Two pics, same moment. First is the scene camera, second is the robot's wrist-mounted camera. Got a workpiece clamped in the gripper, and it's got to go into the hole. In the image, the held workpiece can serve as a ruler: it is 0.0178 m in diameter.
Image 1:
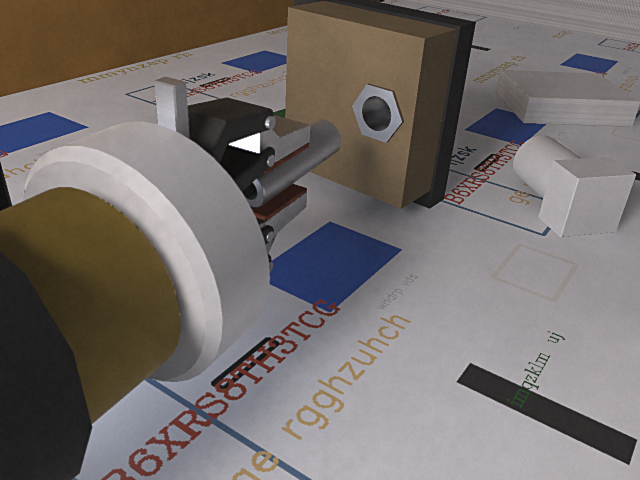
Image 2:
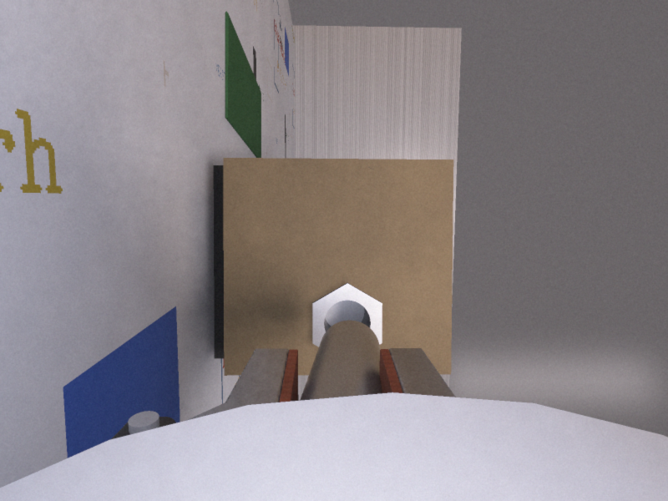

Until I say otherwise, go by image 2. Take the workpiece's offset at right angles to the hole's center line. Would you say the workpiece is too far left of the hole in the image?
Yes
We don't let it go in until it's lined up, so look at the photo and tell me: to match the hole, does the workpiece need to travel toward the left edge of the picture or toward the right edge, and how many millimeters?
Toward the right edge, 1.3 mm
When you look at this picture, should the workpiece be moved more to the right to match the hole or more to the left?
right
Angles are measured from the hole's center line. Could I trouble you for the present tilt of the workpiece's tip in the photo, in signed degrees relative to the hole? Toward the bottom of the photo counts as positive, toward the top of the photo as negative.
-5°
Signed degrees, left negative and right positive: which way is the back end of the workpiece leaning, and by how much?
-6°
